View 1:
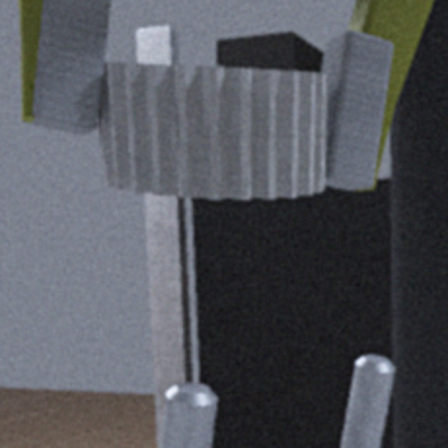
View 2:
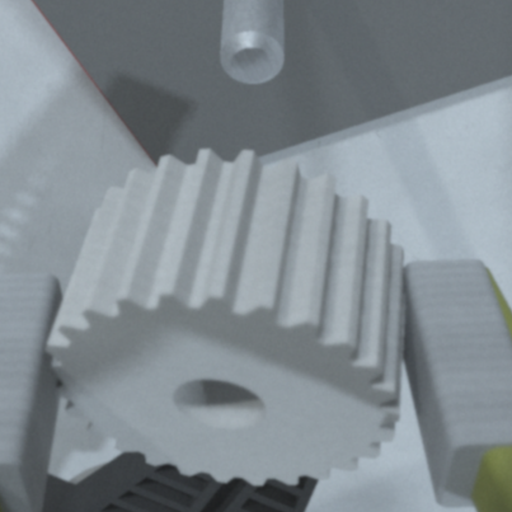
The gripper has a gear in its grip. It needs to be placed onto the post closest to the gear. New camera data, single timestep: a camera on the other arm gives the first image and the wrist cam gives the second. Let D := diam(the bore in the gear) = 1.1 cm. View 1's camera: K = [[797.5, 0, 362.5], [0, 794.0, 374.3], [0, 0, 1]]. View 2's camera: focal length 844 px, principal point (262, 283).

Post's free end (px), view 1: (192, 388)
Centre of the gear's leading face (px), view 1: (216, 184)
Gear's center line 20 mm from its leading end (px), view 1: (214, 74)
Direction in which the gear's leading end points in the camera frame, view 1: [-0.05, 0.94, 0.34]
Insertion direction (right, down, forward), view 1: [-0.17, 0.94, 0.29]
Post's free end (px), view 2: (252, 65)
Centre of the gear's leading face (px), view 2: (246, 267)
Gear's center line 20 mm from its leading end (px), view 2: (220, 397)
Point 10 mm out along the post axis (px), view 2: (251, 105)
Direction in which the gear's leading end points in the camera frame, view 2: [0.14, -0.78, 0.61]
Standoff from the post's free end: 42.2 mm
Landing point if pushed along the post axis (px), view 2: (251, 66)
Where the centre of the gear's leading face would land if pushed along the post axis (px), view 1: (193, 388)

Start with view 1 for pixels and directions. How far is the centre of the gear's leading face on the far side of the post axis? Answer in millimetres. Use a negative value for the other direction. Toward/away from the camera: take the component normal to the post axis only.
-0.2

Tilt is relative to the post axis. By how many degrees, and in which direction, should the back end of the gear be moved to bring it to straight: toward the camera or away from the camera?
2°, away from the camera

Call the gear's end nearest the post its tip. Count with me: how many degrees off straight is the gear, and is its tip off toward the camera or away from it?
2 degrees, away from the camera.
